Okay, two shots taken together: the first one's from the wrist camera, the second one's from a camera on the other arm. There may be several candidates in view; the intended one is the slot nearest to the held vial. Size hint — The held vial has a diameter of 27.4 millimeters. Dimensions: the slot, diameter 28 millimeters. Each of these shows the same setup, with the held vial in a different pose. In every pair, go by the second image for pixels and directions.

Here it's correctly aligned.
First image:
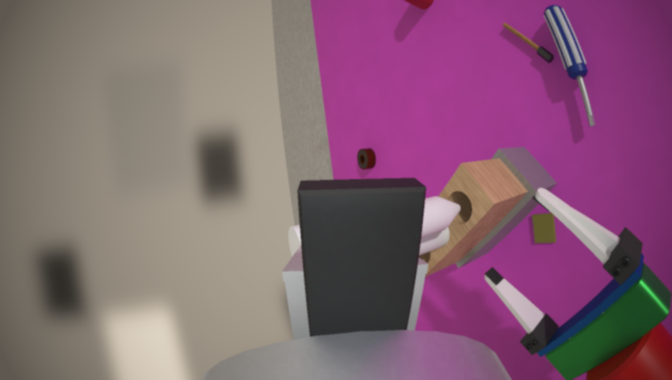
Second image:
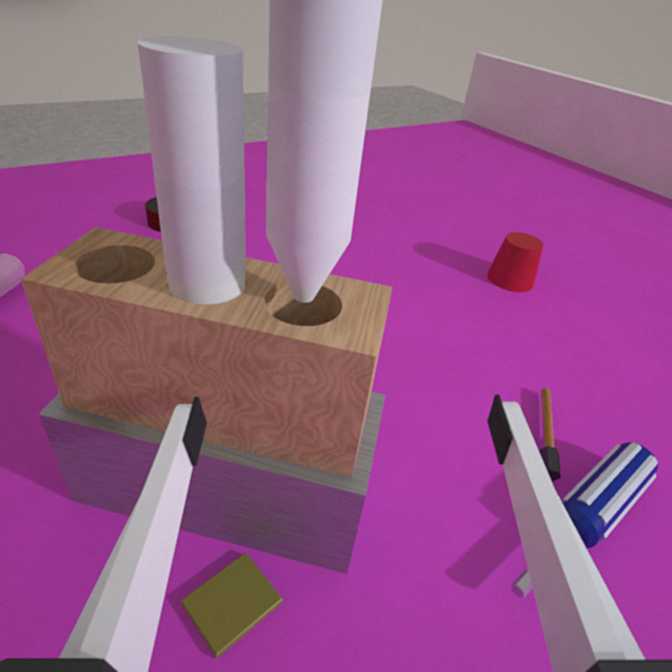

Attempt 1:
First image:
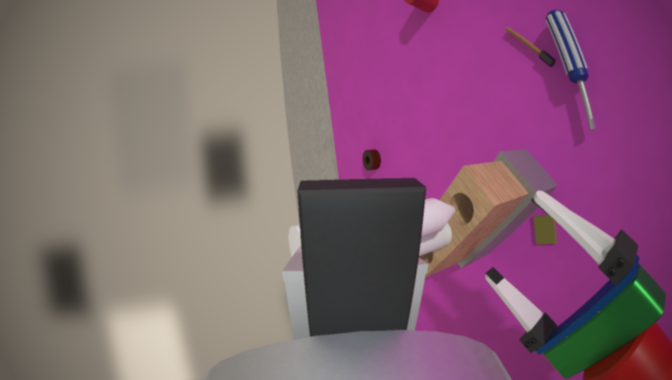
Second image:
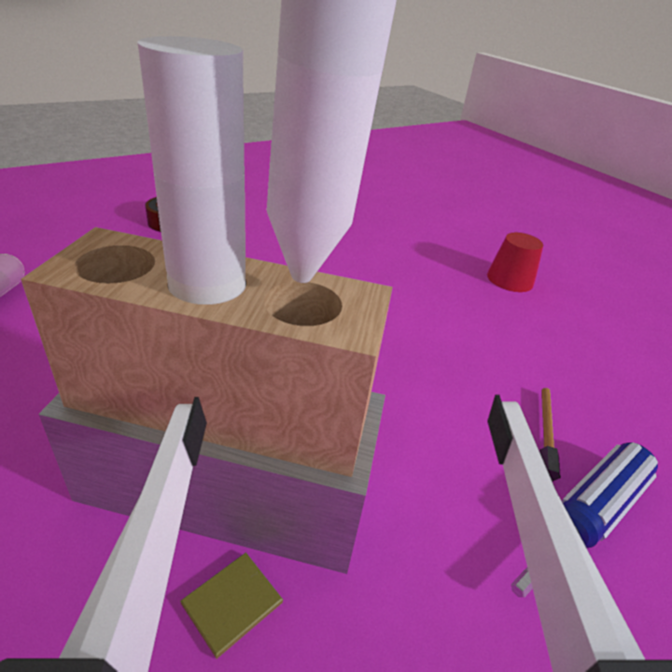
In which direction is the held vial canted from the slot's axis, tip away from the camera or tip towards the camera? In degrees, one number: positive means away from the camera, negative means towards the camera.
+3

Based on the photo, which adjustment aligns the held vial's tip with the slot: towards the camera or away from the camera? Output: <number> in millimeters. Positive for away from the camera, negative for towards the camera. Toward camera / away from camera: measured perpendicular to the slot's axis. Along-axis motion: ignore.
-3

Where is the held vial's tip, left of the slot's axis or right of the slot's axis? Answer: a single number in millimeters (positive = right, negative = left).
-1
